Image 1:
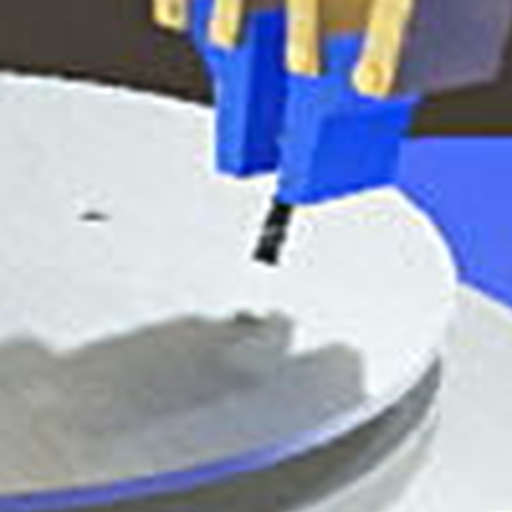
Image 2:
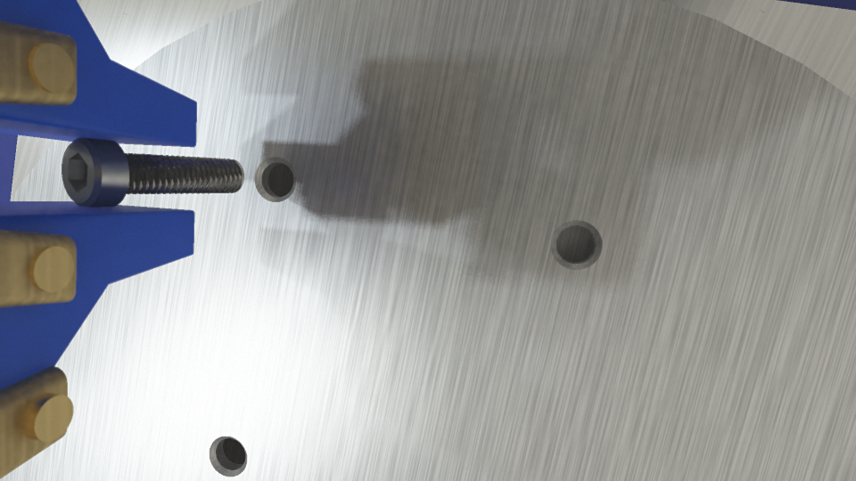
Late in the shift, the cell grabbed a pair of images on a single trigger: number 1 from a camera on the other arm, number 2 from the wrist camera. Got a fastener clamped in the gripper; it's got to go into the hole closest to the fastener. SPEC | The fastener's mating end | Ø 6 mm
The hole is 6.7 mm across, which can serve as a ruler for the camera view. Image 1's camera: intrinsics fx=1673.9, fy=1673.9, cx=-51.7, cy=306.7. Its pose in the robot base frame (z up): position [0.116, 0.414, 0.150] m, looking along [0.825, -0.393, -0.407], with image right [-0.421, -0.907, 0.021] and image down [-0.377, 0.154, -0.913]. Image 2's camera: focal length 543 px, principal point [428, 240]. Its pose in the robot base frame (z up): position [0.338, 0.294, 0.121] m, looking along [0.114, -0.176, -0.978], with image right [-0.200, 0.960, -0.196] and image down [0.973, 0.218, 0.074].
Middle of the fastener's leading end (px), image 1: [264, 263]
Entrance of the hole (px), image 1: [246, 316]
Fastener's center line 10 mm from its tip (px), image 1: [281, 210]
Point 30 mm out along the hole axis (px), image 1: [262, 159]
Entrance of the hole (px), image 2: [275, 179]
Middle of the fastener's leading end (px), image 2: [233, 176]
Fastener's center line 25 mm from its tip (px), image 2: [80, 172]
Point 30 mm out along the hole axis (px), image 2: [170, 171]
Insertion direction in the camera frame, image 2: [0.20, -0.07, 0.98]
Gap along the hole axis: 9.7 mm
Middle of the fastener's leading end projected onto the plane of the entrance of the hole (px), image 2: [261, 178]
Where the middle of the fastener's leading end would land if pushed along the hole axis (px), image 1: [258, 313]
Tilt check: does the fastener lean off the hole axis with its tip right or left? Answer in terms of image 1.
Left
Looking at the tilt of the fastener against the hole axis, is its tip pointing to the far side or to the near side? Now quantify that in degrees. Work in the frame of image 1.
Near side, 15°
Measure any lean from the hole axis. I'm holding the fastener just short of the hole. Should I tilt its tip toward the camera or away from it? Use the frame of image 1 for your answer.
Away from the camera.
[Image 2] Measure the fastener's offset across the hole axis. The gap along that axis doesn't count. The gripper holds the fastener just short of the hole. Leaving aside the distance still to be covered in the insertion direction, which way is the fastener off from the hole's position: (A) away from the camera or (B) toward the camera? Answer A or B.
A
